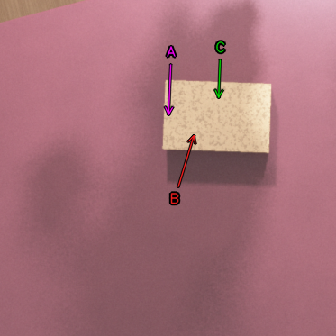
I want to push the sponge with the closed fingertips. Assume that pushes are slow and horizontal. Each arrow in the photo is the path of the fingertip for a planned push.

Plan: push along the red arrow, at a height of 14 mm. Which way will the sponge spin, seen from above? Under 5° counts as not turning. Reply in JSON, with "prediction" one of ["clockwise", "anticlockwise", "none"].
{"prediction": "clockwise"}
